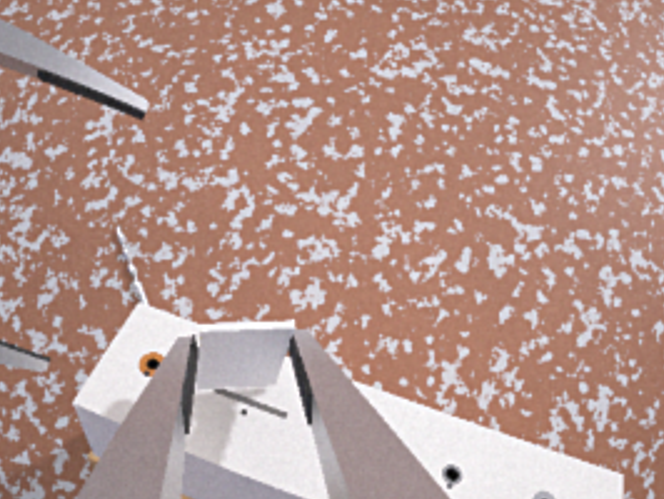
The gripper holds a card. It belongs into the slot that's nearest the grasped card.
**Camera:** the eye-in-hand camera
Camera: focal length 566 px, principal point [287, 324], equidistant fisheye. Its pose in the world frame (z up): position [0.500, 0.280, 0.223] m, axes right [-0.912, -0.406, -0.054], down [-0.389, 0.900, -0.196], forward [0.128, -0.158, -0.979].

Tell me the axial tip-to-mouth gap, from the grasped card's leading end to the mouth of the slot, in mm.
3.6 mm
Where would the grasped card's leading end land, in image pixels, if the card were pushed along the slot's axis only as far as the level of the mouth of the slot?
[234, 391]
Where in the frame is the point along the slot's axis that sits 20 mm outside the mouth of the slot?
[253, 365]
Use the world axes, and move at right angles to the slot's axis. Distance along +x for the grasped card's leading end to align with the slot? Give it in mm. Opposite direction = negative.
-5.4
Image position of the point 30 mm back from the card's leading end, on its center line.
[247, 330]
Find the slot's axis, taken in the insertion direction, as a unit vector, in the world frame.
[-0.03, 0.48, -0.88]
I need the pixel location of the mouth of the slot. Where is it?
[249, 401]
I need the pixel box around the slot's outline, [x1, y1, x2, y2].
[210, 384, 288, 419]
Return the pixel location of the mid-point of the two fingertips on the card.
[242, 343]
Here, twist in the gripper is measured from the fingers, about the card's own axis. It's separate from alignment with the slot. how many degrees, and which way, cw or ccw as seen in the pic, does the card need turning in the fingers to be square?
3.7° cw
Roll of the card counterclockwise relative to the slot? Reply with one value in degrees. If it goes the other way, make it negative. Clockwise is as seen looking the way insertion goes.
29.6
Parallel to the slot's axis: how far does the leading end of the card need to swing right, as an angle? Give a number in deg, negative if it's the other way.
3.5
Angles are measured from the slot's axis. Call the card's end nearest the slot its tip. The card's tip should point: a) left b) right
b
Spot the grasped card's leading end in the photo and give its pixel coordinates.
[235, 385]
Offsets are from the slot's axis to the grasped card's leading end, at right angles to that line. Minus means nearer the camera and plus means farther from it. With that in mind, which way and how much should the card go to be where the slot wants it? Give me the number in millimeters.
-3.1 mm
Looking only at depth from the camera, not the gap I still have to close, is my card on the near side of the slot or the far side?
It's on the far side.
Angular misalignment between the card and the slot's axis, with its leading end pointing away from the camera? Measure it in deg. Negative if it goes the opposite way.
3.6
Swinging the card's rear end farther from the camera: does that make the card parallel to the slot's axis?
yes
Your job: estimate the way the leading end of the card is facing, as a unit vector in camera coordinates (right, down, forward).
[-0.18, 0.55, 0.81]
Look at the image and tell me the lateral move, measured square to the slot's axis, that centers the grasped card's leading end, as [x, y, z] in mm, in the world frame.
[-5.4, 1.1, 0.8]
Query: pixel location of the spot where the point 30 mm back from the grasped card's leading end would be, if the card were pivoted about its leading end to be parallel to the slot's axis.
[240, 323]
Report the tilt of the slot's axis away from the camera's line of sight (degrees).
30.1 deg
